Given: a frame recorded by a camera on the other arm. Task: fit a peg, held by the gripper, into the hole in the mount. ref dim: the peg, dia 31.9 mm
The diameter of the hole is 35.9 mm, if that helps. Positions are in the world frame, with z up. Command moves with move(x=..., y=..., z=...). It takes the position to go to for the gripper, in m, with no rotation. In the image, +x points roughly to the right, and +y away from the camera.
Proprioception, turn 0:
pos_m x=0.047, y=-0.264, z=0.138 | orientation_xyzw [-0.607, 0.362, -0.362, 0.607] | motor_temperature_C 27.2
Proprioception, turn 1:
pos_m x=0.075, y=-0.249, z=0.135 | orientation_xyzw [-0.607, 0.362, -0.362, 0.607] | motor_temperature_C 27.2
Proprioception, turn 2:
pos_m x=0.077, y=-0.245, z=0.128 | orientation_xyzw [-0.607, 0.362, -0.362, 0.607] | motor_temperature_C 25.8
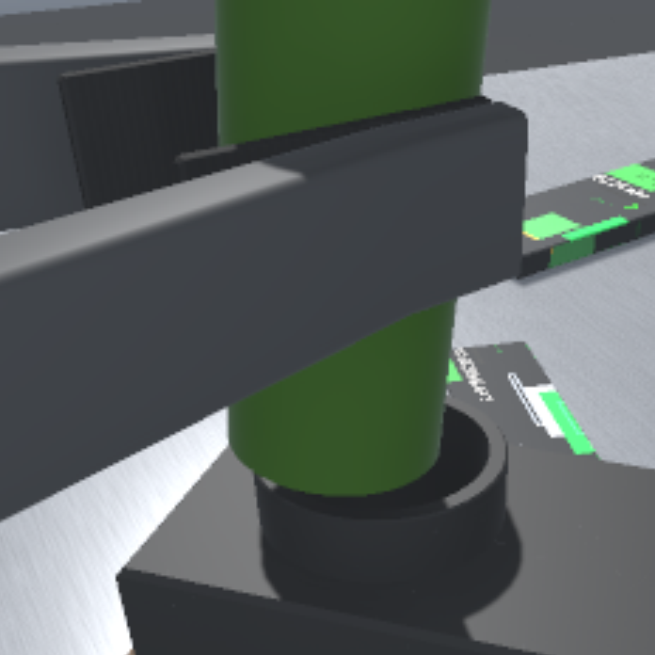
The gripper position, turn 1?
x=0.075, y=-0.249, z=0.135
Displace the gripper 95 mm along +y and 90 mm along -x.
move(x=-0.013, y=-0.150, z=0.128)
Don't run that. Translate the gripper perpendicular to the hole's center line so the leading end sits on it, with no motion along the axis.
move(x=0.084, y=-0.234, z=0.128)
